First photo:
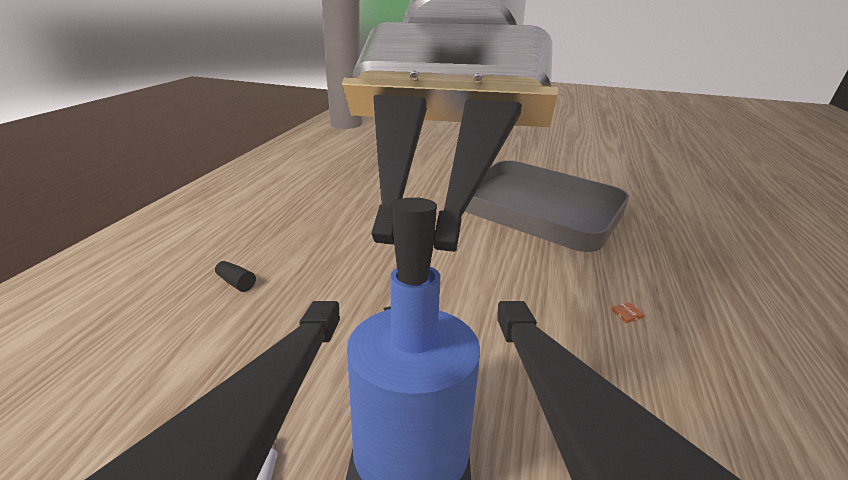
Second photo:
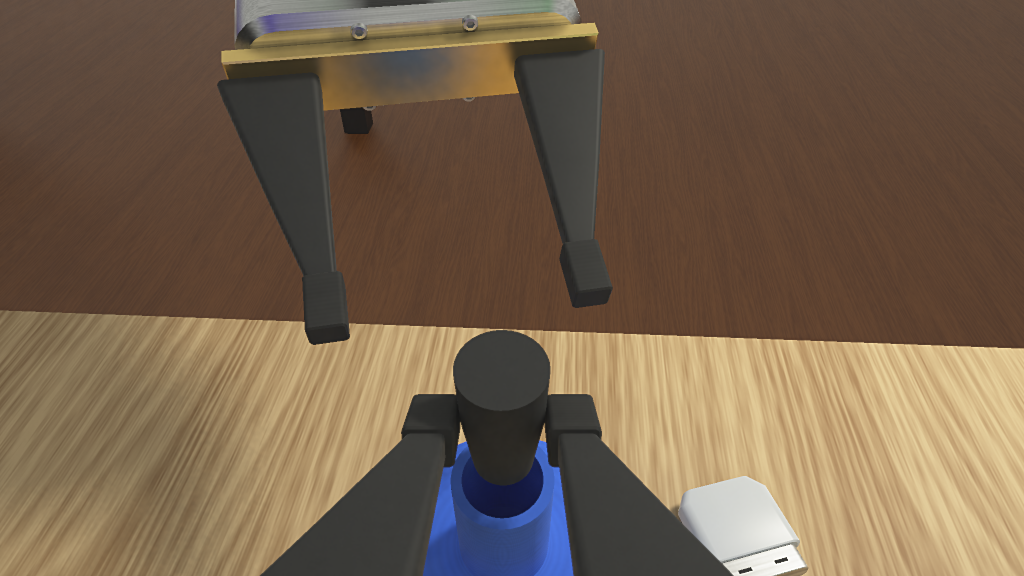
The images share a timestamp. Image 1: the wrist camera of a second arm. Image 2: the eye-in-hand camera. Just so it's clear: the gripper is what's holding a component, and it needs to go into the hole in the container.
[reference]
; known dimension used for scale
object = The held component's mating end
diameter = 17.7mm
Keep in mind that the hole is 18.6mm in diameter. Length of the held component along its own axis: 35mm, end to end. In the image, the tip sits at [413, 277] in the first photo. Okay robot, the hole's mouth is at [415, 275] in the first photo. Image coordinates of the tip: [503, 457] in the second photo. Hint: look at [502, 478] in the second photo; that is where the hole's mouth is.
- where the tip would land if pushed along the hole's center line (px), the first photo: [413, 280]

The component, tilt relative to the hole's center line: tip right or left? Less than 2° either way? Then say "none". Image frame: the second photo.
none

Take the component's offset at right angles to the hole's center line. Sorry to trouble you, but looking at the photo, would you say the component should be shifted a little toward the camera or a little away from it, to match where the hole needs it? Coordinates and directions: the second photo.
toward

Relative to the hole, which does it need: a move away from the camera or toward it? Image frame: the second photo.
toward
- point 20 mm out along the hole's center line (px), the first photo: [416, 236]

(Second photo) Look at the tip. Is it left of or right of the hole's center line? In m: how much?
right, 0.0003 m
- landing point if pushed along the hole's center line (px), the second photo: [503, 460]
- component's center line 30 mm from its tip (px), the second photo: [502, 384]
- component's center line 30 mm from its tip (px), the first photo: [414, 216]
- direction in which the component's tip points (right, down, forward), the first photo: [-0.03, 0.91, 0.41]
